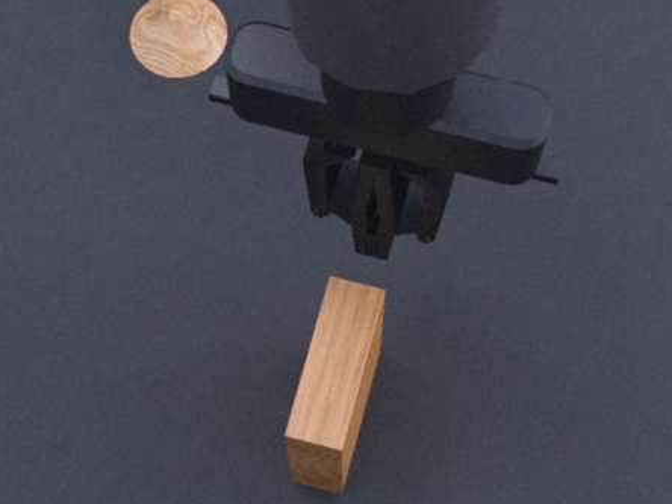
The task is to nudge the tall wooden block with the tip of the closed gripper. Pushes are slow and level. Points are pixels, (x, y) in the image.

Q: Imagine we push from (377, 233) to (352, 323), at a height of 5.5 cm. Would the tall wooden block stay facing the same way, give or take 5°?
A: Yes
